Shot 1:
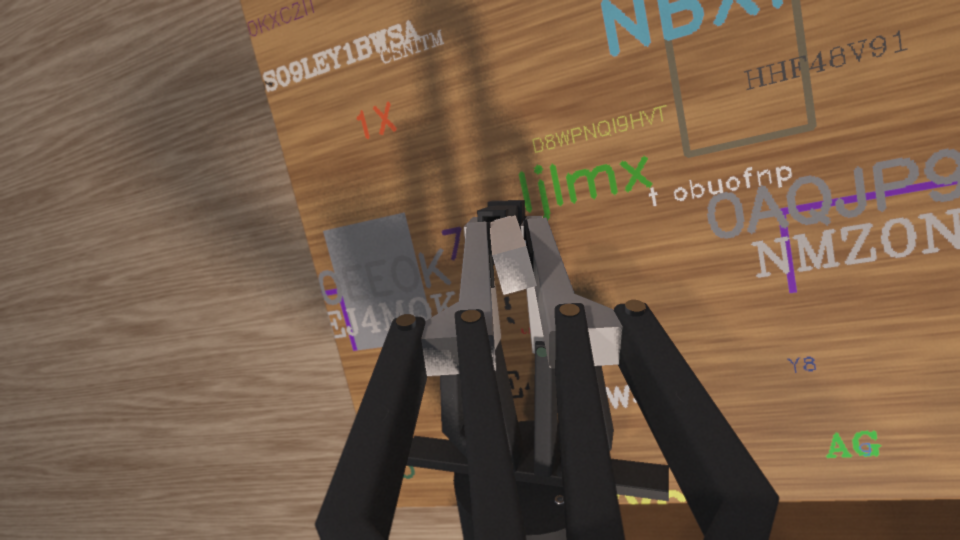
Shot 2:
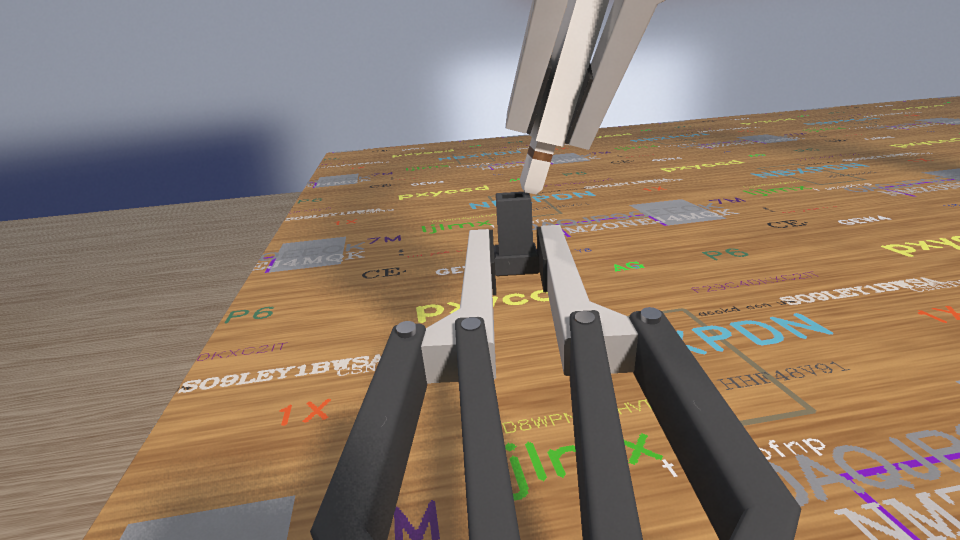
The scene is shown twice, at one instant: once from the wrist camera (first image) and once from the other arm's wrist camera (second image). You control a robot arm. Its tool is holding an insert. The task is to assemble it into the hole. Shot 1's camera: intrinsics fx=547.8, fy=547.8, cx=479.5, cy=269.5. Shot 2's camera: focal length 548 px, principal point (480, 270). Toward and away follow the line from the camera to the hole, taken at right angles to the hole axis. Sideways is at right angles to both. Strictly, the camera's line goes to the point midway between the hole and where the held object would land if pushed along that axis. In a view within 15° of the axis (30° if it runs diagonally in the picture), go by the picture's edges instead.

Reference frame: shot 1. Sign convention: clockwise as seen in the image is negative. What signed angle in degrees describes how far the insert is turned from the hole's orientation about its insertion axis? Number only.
12
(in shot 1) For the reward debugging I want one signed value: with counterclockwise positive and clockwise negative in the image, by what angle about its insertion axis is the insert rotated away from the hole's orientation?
12°
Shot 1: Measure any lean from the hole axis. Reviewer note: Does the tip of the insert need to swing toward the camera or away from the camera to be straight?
The tip needs to swing 15° toward the camera.
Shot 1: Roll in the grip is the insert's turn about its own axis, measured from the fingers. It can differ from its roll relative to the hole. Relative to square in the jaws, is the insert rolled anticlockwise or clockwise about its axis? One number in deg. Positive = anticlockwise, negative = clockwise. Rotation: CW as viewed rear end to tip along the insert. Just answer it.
12
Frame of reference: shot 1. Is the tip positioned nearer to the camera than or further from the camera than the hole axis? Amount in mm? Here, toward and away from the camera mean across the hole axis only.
Nearer, 4.7 mm
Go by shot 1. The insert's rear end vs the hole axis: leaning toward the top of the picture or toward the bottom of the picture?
Down
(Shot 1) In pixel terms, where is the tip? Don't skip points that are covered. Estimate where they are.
(504, 224)
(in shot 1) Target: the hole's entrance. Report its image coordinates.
(491, 225)
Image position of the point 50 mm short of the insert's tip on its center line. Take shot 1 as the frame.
(512, 262)
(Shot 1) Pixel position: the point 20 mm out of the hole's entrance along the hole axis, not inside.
(473, 233)
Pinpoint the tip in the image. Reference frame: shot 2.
(528, 191)
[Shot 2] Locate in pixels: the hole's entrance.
(512, 195)
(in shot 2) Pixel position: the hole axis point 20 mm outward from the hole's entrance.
(509, 129)
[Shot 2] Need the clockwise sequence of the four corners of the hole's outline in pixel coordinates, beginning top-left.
(502, 193), (522, 192), (523, 197), (503, 198)
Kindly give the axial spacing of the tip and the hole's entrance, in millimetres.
0.9 mm
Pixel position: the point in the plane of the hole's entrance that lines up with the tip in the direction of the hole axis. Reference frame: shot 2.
(529, 194)
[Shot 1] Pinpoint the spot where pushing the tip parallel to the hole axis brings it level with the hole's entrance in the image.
(505, 224)
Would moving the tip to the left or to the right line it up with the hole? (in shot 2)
Left
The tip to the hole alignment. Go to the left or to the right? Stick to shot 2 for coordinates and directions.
Left
